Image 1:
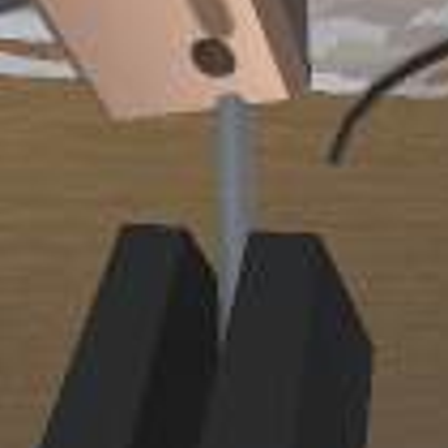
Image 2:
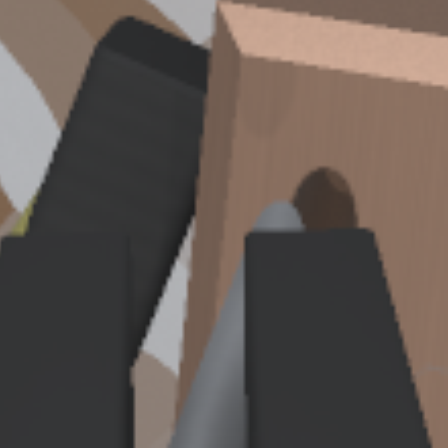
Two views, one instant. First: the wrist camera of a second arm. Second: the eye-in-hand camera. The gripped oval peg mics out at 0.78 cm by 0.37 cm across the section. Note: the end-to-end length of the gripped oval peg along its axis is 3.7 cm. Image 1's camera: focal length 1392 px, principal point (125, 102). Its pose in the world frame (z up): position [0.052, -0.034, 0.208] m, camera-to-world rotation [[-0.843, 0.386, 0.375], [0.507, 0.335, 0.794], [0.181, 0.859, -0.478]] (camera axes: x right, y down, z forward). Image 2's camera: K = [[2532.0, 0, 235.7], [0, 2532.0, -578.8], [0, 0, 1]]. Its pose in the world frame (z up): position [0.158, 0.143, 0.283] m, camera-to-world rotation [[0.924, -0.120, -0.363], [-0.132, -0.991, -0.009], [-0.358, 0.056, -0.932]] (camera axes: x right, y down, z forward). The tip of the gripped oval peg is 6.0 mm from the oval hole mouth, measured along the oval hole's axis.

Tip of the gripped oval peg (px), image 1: (234, 108)
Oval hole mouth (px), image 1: (213, 58)
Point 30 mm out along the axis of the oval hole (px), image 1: (217, 326)
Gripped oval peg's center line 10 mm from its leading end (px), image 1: (236, 195)
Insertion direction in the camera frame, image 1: [0.02, -0.88, 0.47]
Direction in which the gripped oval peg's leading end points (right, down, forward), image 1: [0.02, -0.88, 0.47]
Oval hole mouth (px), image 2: (320, 232)
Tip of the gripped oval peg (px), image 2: (275, 258)
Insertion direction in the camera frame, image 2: [0.17, -0.12, 0.98]
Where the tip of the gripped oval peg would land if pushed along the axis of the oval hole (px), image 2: (290, 217)
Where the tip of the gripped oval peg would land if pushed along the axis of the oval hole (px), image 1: (233, 59)
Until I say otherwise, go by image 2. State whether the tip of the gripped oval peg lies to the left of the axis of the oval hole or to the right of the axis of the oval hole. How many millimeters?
2.1 mm left
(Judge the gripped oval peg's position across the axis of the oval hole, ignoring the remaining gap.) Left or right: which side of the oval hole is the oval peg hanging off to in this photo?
left
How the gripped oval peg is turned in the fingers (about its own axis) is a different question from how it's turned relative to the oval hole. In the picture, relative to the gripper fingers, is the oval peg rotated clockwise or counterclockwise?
It's rotated clockwise.
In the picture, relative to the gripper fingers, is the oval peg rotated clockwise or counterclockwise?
It's rotated clockwise.
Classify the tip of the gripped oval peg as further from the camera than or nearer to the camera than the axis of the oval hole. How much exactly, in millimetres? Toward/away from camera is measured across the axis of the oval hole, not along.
0.3 mm nearer
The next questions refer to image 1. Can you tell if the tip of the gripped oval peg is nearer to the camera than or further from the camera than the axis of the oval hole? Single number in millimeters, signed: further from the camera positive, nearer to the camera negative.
0.2
